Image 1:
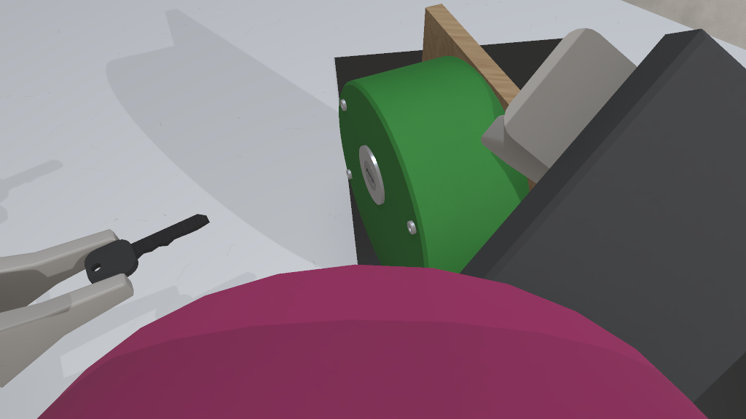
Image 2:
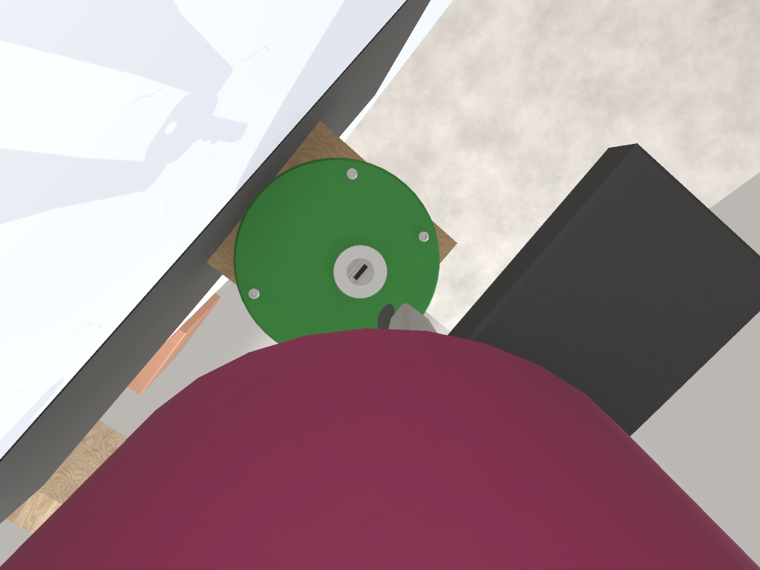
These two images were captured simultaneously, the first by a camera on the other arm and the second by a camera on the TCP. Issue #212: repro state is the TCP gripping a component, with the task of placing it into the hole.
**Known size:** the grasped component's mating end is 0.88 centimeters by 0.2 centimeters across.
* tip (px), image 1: (208, 218)
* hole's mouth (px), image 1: (369, 175)
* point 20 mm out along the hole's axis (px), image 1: (329, 188)
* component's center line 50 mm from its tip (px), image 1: (90, 272)
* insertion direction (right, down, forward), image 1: [0.93, -0.30, 0.22]
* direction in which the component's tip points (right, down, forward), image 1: [0.86, -0.43, 0.28]
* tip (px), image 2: (383, 310)
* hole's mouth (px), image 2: (360, 272)
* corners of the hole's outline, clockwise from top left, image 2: (364, 263), (368, 266), (356, 280), (353, 277)
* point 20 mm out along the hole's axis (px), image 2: (363, 278)
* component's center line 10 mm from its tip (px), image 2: (384, 321)
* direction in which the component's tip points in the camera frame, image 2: [0.01, -0.29, 0.96]
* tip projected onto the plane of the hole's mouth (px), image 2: (366, 276)
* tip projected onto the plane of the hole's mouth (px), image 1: (369, 169)

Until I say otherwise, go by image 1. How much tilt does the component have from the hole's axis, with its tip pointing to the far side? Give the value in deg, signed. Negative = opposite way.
5

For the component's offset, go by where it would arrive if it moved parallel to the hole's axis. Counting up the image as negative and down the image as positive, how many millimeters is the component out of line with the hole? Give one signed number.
-2.6 mm

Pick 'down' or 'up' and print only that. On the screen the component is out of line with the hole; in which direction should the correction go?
down

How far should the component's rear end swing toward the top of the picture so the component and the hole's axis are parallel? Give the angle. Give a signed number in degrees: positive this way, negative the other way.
8

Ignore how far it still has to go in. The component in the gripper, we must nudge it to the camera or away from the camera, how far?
Away from the camera, 2.9 mm.

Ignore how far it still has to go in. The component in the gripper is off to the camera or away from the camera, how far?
To the camera, 2.9 mm.

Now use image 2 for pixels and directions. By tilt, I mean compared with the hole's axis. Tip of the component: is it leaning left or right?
Right.

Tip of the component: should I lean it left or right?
Left.

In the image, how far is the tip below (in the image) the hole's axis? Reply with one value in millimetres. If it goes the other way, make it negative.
2.5

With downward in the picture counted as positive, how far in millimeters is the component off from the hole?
+2.5 mm
